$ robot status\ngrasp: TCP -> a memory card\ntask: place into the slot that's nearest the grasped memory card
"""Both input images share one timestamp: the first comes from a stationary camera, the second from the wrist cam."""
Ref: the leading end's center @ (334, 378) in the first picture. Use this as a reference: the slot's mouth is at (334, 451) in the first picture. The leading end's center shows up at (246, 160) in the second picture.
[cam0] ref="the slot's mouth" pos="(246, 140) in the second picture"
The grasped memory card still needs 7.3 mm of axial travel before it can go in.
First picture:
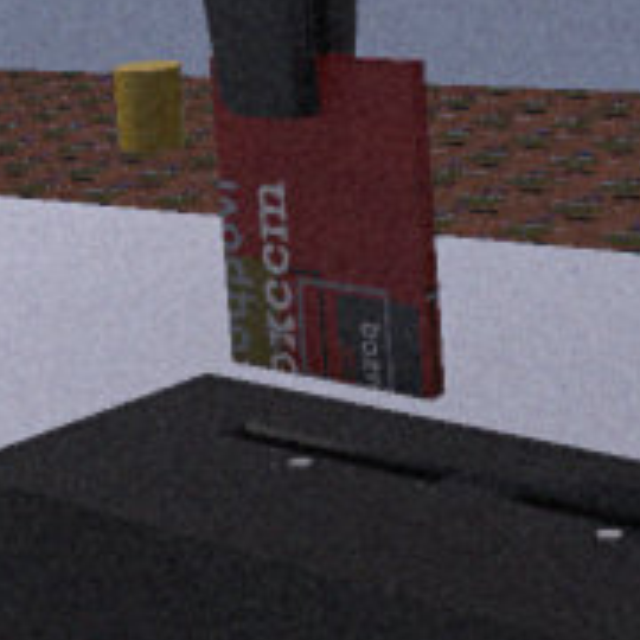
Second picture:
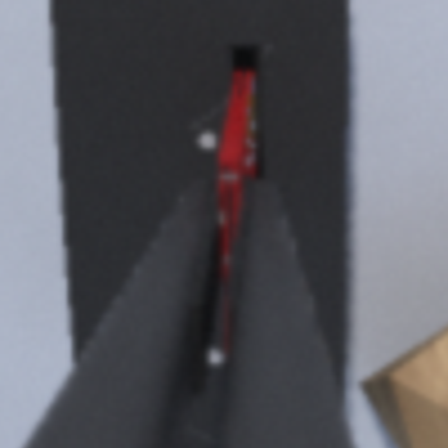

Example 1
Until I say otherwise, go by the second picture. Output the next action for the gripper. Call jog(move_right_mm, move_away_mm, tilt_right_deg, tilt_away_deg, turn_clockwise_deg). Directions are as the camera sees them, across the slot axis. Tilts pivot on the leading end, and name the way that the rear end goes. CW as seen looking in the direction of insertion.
jog(-0.4, -0.2, 0, 0, 0)
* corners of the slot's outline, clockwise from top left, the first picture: (223, 433), (245, 424), (455, 470), (433, 480)
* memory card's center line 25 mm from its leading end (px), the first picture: (317, 127)
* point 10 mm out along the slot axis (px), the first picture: (327, 352)
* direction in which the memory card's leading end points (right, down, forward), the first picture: [0.10, 0.99, 0.14]
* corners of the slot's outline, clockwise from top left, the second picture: (231, 48), (257, 48), (260, 227), (234, 227)
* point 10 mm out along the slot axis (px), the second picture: (242, 166)
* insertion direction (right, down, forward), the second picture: [0.00, -0.26, 0.97]
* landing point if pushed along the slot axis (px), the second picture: (248, 142)
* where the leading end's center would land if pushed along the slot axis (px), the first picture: (339, 450)
